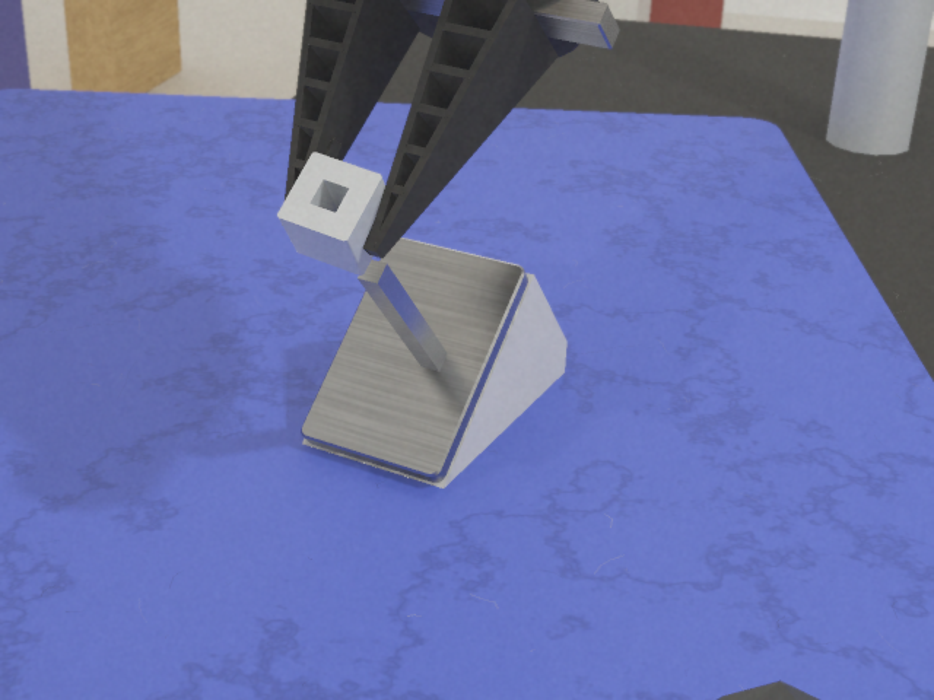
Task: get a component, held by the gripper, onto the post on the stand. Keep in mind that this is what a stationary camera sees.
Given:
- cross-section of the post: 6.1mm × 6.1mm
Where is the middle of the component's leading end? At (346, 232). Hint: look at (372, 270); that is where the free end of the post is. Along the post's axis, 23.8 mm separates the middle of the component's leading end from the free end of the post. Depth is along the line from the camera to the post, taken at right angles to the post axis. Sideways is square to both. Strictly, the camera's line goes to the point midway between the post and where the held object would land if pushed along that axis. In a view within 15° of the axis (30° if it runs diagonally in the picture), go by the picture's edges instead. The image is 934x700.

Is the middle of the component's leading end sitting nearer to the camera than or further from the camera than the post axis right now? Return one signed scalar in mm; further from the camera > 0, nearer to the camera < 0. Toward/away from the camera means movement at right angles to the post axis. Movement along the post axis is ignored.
-4
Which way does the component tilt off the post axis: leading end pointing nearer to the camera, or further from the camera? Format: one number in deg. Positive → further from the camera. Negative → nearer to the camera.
6.2
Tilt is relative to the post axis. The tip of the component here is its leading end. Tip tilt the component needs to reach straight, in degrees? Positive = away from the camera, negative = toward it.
-6.2°
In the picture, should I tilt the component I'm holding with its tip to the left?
No
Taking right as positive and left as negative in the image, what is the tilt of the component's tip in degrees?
-5.4°
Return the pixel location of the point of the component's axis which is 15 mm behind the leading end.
(331, 201)
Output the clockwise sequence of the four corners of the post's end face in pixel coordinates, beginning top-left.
(366, 258), (387, 263), (377, 283), (357, 278)
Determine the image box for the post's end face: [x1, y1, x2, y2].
[357, 258, 387, 283]
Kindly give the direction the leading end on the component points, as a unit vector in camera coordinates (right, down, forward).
[0.15, 0.40, 0.90]
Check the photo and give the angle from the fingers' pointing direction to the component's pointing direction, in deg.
81.0°
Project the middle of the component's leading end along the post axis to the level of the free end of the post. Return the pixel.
(379, 279)
